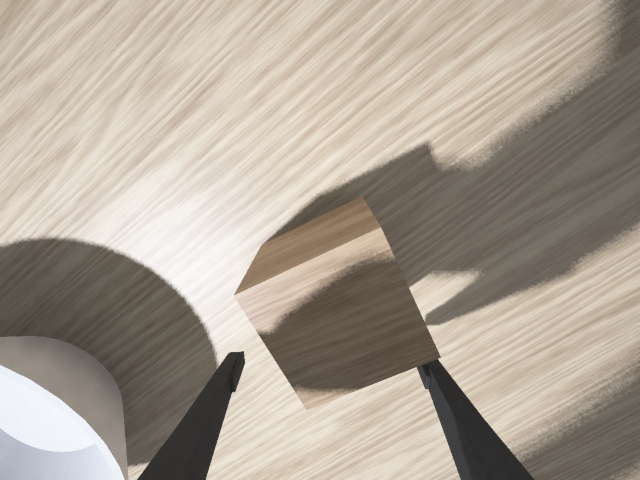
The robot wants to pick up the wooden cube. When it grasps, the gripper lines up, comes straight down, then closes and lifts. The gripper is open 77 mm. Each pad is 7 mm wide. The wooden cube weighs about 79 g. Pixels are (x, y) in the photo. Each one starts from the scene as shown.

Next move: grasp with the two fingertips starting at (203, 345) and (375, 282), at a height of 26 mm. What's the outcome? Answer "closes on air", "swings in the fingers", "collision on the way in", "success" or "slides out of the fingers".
collision on the way in

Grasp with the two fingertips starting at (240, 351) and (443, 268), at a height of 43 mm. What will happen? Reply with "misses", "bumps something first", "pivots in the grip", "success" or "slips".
success

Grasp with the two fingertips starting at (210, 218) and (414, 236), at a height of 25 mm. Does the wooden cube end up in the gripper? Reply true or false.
false
